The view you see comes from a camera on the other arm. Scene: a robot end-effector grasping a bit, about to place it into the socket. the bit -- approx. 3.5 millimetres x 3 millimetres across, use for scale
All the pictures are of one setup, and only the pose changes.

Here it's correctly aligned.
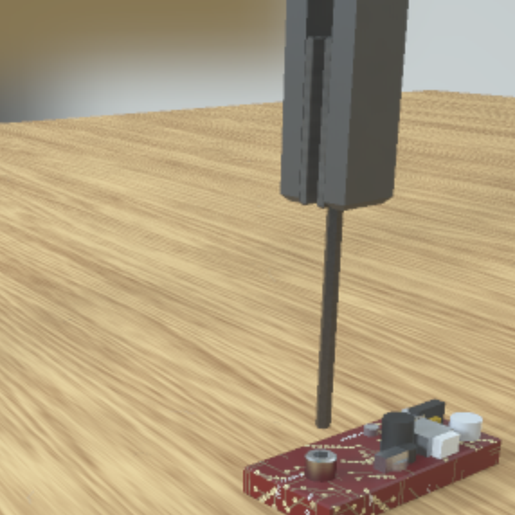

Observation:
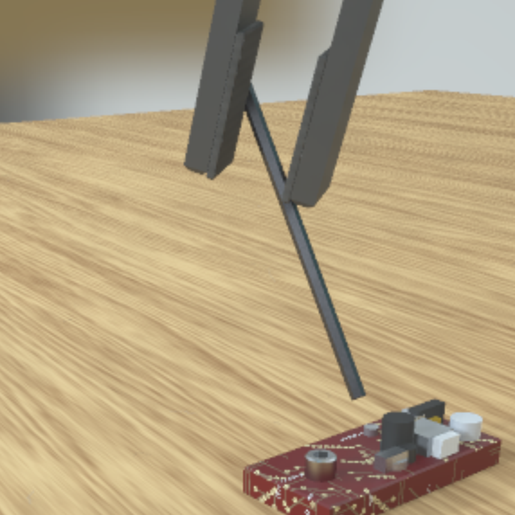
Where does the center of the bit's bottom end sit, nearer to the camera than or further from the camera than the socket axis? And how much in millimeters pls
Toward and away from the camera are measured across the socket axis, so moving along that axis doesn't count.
further, 3.2 mm

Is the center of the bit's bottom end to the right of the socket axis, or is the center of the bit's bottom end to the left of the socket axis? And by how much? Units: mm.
right, 7.5 mm

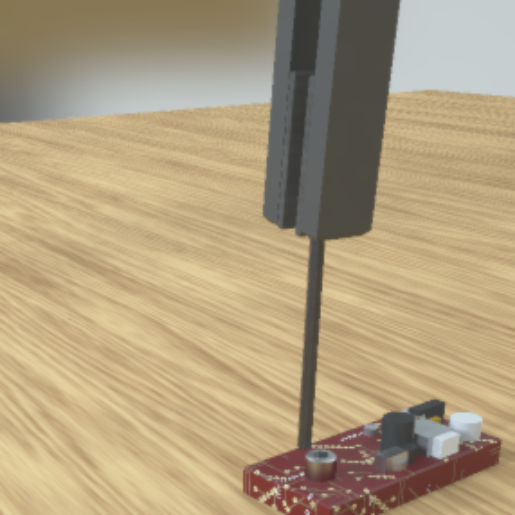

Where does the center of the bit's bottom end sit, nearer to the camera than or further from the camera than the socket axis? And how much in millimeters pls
further, 3.3 mm

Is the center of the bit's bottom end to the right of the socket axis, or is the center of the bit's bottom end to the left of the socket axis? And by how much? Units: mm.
left, 4.0 mm

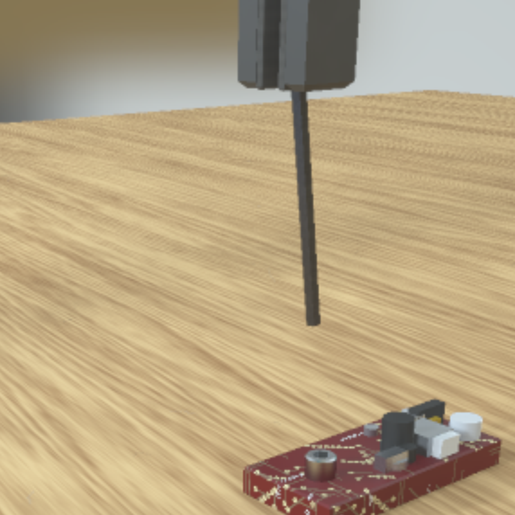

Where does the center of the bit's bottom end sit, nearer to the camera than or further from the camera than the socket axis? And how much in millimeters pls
further, 6.5 mm

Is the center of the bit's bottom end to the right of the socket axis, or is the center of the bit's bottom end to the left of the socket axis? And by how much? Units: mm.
left, 3.3 mm

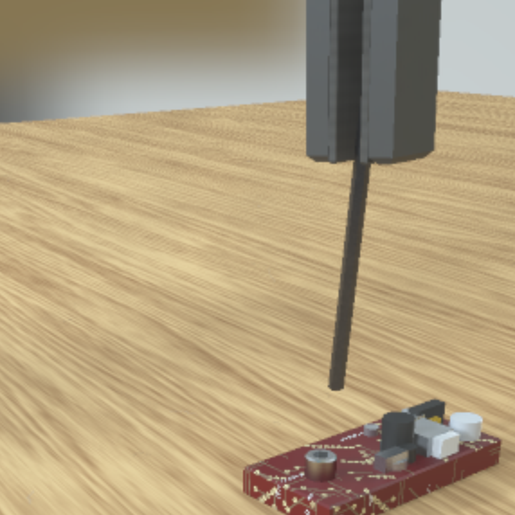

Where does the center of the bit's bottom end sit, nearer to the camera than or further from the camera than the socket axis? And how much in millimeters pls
further, 2.0 mm

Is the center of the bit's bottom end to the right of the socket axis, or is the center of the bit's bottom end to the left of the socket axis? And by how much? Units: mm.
right, 2.3 mm

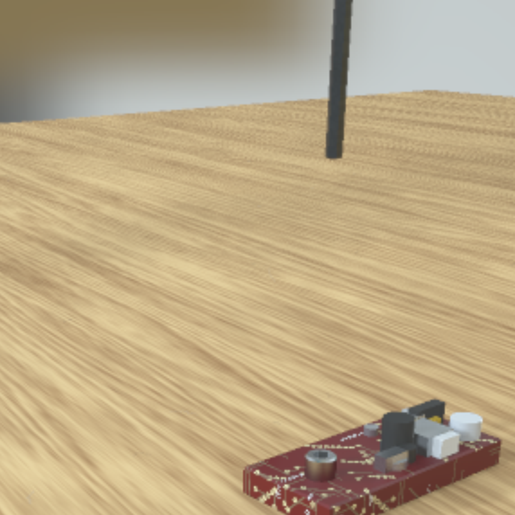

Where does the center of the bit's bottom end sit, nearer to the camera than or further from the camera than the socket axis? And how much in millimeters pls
nearer, 1.7 mm

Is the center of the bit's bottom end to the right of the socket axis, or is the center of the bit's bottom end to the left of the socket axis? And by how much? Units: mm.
left, 0.9 mm

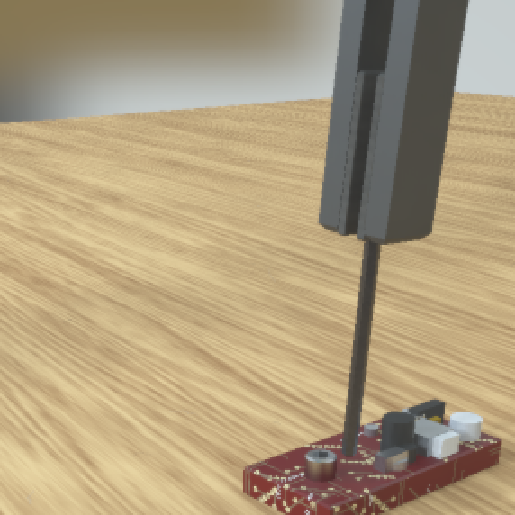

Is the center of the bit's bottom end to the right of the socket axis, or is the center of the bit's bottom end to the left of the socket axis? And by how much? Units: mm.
right, 6.1 mm

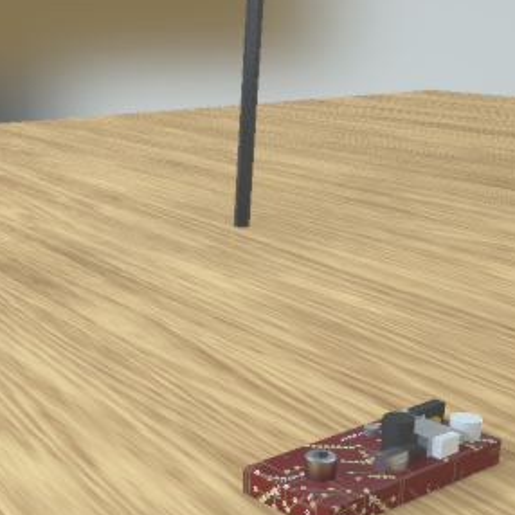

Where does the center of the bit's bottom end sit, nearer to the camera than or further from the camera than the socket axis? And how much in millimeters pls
further, 10.6 mm

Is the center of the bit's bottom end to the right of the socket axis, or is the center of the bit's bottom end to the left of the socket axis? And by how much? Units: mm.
left, 19.5 mm
